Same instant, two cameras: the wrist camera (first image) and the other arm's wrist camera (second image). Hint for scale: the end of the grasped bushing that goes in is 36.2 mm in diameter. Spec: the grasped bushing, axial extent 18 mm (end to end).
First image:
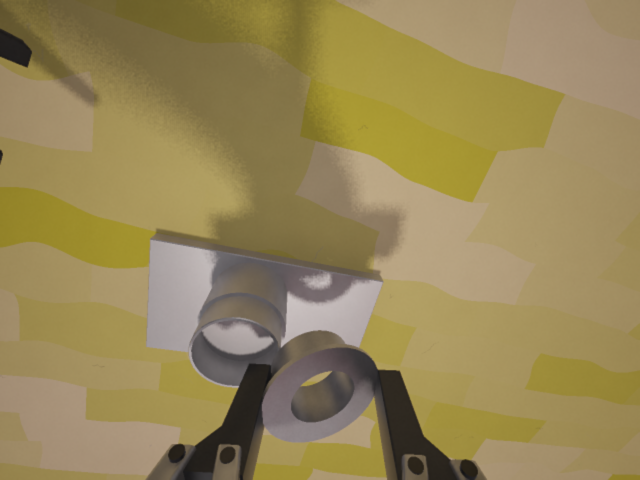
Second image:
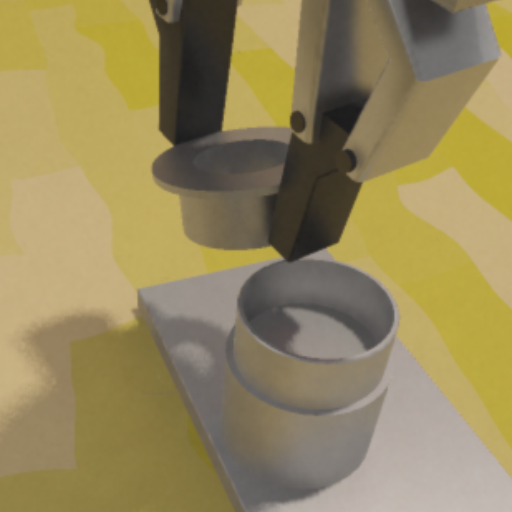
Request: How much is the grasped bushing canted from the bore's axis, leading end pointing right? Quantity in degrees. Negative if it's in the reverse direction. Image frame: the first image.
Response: -14
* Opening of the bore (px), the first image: (234, 354)
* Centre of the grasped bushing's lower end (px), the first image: (310, 363)
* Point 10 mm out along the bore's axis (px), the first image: (230, 372)
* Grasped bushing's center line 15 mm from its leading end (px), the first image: (321, 390)
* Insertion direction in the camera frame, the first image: [-0.08, -0.38, 0.92]
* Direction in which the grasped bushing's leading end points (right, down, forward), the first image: [-0.31, -0.36, 0.88]
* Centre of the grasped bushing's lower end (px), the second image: (248, 221)
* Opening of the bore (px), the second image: (317, 305)
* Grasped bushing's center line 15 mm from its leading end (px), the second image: (244, 167)
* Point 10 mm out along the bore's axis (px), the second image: (323, 274)
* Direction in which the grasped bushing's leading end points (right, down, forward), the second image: [0.13, 0.81, 0.58]
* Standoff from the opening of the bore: 4.5 mm
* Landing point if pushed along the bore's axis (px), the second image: (247, 234)
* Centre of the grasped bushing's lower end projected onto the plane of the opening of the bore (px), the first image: (310, 356)
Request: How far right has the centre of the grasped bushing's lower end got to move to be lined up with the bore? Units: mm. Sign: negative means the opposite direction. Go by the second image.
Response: 20.9
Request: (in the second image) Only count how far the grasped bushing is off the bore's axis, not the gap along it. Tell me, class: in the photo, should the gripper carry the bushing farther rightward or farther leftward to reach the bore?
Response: It should carry it farther rightward.
